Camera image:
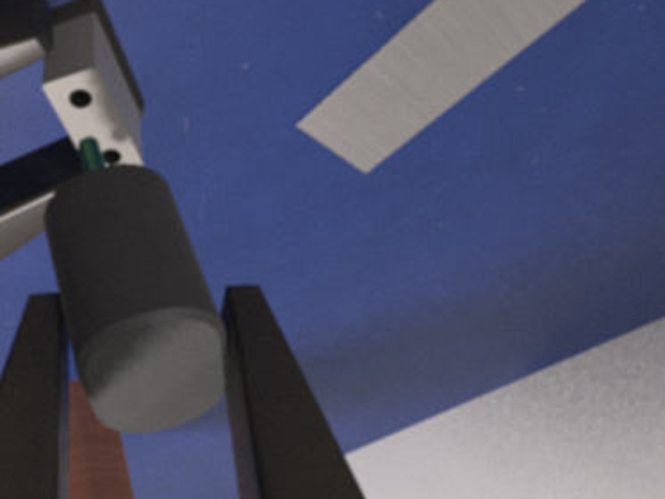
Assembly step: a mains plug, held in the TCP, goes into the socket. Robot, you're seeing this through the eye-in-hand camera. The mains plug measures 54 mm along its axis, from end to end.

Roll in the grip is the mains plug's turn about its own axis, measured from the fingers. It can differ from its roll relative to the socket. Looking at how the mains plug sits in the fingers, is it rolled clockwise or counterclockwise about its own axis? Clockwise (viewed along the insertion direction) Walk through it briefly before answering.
Across its tip, its midline runs from (87, 179) to (106, 173)
Square in the fingers, that would run from (87, 177) to (106, 174)
So it's rolled about 9° counterclockwise
=> counterclockwise
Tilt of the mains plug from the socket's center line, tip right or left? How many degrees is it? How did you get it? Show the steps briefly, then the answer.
Tip at (96, 176)
50 mm back along its center line: (153, 364)
If it were straight, that would be at (102, 380)
The difference has a component of 51.4 px right
At about 5.55 px/mm, that's 51.4 / 5.55 = 9.3 mm
Its back end leans asin(9.3 / 50) = 11° that way, so its tip points left
=> left, 11°
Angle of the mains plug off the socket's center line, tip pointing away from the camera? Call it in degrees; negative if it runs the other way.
+4
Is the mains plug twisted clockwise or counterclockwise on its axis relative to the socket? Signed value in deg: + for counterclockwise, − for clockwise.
-11
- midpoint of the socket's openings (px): (96, 129)
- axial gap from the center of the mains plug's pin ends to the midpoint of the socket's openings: 16.4 mm
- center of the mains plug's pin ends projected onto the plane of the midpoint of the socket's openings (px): (95, 124)
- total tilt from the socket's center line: 12°
